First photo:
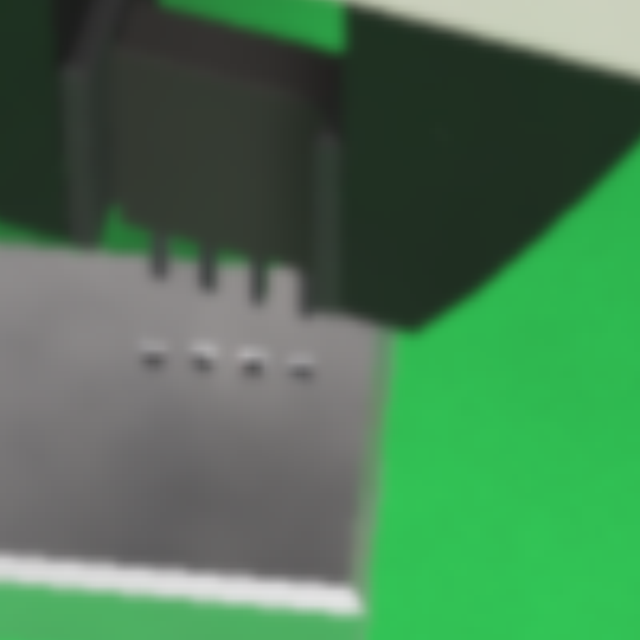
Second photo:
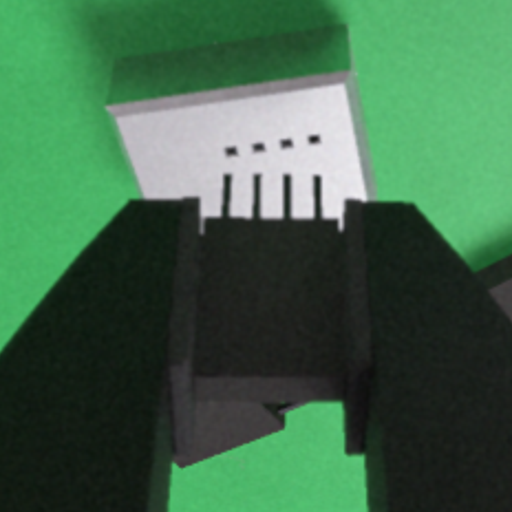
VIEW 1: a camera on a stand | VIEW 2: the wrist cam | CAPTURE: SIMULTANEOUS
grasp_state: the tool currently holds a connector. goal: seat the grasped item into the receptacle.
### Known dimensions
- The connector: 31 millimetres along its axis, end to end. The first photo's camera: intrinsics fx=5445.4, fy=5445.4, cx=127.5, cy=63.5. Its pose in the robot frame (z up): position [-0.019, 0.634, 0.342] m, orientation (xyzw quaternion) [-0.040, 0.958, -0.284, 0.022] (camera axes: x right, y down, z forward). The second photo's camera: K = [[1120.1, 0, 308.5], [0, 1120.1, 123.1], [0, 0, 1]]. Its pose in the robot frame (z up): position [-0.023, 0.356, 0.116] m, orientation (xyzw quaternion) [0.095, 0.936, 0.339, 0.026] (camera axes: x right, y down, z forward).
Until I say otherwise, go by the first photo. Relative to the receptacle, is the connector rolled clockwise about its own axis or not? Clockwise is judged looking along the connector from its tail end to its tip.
Yes
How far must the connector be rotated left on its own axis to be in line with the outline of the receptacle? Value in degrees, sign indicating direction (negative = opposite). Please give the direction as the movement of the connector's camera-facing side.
-11.6
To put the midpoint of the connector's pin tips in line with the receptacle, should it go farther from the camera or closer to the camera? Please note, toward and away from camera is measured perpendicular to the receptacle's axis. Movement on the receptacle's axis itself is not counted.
Closer
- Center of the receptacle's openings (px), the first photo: [227, 362]
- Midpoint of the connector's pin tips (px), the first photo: [233, 292]
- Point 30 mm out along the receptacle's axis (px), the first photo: [224, 133]
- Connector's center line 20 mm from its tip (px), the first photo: [232, 138]
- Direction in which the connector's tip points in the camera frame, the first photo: [0.02, 0.55, 0.84]
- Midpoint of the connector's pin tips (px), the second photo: [272, 176]
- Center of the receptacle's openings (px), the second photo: [272, 146]
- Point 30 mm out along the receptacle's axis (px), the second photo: [269, 336]
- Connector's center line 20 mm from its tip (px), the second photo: [270, 306]
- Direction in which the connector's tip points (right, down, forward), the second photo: [-0.02, -0.64, 0.77]
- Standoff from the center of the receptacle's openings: 7.2 mm
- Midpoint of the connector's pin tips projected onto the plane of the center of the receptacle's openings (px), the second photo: [272, 136]
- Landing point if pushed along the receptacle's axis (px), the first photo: [234, 345]
